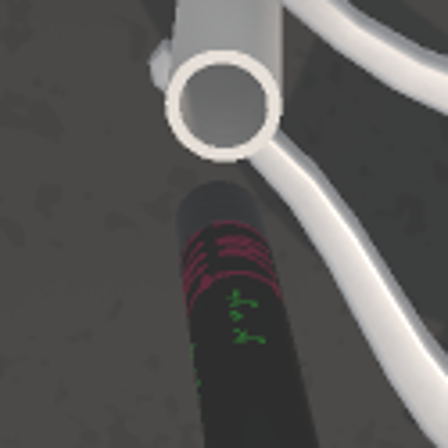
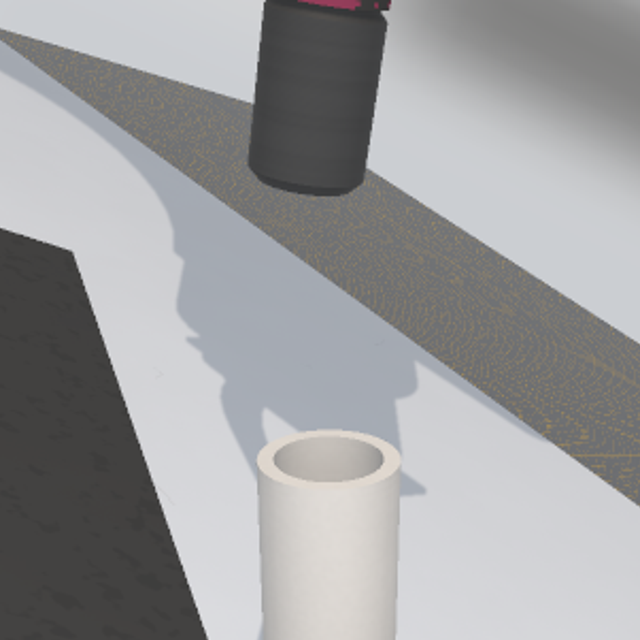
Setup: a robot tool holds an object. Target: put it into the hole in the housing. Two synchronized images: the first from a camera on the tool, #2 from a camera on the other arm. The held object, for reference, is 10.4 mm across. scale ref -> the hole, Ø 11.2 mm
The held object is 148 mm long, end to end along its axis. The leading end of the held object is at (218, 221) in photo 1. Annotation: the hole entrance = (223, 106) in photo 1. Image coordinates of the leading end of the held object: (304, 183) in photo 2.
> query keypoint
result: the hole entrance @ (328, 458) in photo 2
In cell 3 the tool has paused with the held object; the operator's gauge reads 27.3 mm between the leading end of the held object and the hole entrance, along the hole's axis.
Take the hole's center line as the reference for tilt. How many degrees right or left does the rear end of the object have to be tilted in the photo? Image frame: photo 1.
5° left.
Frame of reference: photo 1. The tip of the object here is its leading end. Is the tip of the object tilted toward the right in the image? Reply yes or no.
no
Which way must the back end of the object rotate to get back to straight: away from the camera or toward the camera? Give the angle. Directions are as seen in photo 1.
Away from the camera, 7°
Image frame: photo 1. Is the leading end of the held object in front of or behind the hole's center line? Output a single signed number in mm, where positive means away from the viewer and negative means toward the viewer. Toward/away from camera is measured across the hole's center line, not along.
+2.7
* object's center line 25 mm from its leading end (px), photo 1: (234, 300)
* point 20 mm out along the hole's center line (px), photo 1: (219, 173)
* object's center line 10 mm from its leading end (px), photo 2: (319, 61)
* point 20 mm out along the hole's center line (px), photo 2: (328, 260)
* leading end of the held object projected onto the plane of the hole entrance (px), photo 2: (308, 466)
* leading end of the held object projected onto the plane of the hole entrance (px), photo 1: (224, 127)
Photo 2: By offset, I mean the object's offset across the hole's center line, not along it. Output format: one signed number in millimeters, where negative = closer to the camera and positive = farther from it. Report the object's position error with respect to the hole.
-1.8
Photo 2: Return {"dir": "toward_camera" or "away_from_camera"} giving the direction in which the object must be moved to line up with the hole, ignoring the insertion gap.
{"dir": "away_from_camera"}
